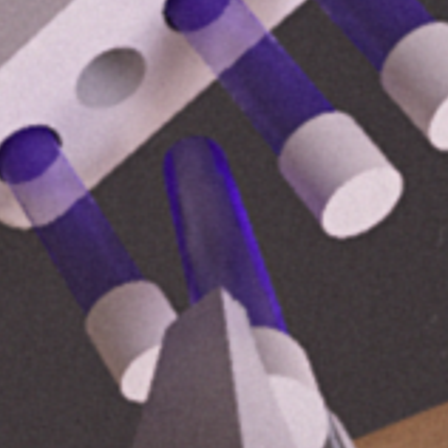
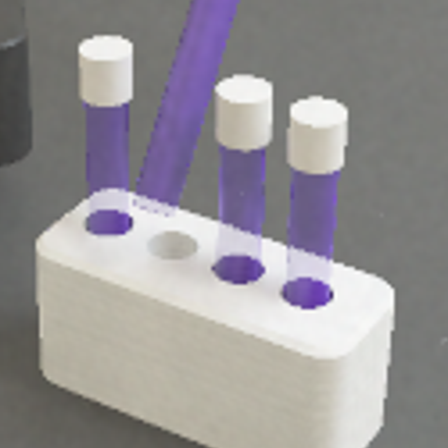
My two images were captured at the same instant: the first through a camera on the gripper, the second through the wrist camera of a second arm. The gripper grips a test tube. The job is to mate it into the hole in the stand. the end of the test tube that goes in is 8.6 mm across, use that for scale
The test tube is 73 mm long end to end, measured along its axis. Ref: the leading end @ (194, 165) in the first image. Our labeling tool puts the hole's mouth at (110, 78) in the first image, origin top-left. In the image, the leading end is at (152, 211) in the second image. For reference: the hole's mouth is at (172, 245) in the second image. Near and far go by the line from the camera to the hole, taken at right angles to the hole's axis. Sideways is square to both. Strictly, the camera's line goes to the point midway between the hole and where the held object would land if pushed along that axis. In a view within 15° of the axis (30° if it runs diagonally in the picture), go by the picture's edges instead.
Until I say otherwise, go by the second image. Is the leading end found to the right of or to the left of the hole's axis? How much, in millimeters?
Left, 4 mm
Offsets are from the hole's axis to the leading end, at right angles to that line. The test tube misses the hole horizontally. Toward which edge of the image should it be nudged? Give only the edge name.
right
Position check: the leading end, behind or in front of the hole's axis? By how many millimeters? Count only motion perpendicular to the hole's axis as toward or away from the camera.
In front, 8 mm
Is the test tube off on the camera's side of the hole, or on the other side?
the camera's side
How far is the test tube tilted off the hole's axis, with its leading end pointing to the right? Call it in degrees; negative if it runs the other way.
-16
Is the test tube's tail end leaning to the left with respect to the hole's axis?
No
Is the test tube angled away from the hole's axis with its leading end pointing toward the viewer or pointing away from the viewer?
Toward
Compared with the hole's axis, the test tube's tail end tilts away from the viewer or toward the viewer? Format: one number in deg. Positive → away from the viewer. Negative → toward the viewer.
31
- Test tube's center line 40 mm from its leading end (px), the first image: (227, 282)
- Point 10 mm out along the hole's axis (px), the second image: (172, 204)
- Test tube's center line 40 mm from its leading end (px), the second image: (210, 14)
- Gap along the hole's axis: 13 mm
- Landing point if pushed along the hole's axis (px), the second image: (152, 268)
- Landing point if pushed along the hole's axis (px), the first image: (149, 103)
